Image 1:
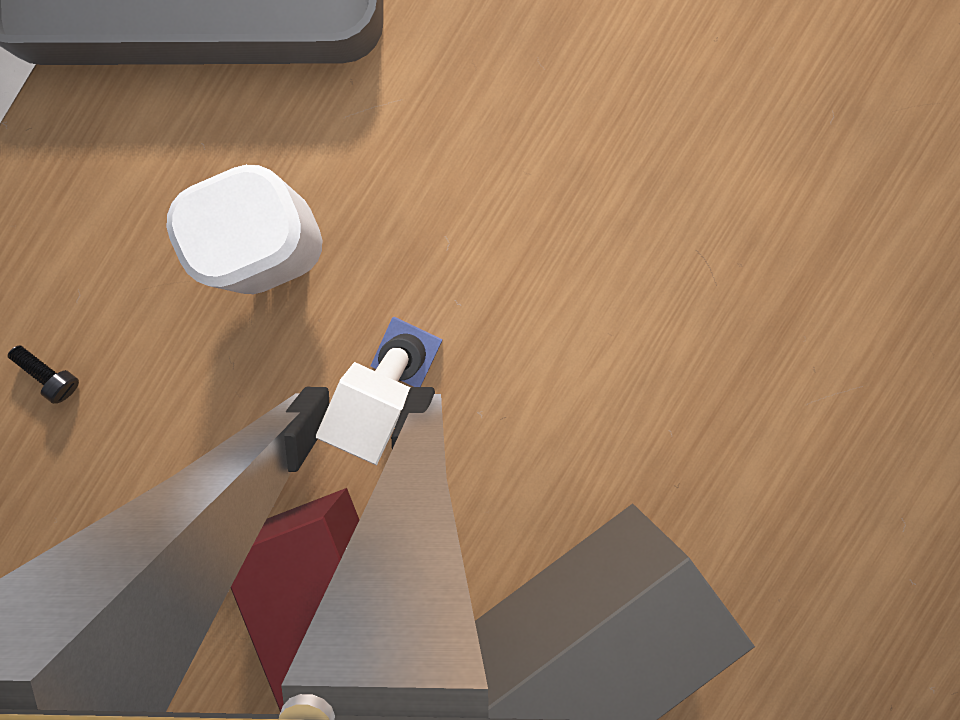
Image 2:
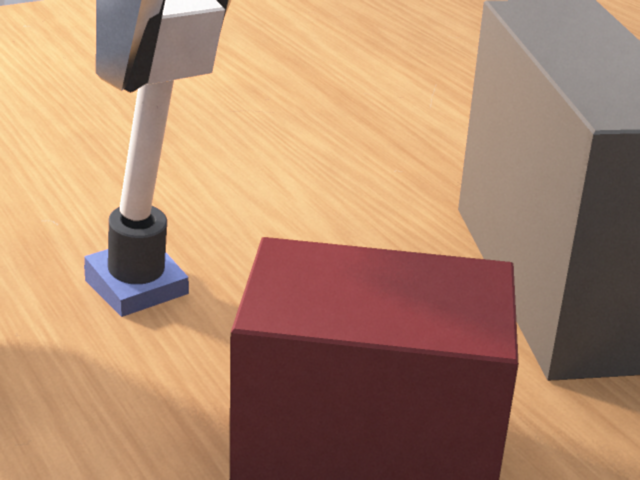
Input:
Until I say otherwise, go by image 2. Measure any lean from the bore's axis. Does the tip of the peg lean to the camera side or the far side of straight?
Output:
It leans to the far side, by 4°.
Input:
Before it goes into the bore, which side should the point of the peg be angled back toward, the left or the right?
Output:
It should be angled back toward the right.
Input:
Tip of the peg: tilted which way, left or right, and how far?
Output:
6° to the left
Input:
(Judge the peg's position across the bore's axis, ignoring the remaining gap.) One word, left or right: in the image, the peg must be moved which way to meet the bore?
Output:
right
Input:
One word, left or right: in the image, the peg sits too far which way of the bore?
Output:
left
